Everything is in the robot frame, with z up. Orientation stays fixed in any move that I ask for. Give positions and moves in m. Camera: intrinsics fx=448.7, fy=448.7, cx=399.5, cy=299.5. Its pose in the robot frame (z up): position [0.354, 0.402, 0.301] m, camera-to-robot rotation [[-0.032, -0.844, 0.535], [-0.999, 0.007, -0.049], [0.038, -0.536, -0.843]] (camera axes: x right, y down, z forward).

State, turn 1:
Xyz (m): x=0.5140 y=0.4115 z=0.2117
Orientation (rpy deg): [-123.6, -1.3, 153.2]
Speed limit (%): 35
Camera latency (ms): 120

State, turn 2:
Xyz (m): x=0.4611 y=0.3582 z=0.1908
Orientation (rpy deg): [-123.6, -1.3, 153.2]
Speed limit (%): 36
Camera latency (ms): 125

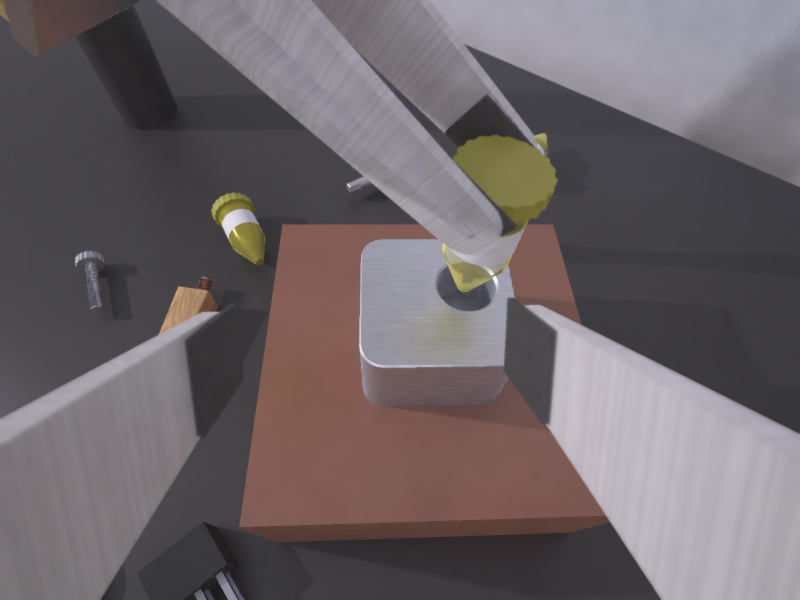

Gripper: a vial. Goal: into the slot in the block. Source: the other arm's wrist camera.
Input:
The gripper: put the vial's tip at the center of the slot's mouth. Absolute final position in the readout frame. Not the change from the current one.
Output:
x=0.4688 y=0.3545 z=0.1805
